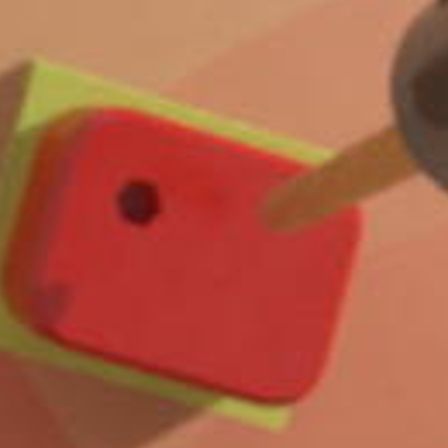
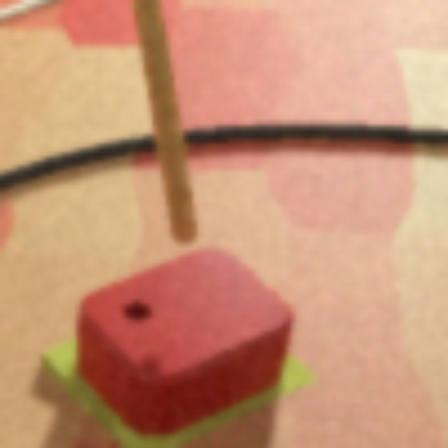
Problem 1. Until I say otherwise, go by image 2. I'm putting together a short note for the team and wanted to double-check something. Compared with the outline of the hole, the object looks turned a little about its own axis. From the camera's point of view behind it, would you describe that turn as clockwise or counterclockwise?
Counterclockwise
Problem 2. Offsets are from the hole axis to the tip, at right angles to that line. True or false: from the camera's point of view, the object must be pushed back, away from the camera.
False
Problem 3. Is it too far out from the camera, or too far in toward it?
Too far out from the camera, 10.7 mm.
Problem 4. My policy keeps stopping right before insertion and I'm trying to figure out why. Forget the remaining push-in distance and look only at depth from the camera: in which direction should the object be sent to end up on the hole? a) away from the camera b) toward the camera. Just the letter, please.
b
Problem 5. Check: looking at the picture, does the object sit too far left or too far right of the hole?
Too far right
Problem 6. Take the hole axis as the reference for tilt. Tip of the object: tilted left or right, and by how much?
Right by 12°
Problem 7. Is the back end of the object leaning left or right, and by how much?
Left, 12°
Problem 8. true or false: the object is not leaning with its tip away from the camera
true
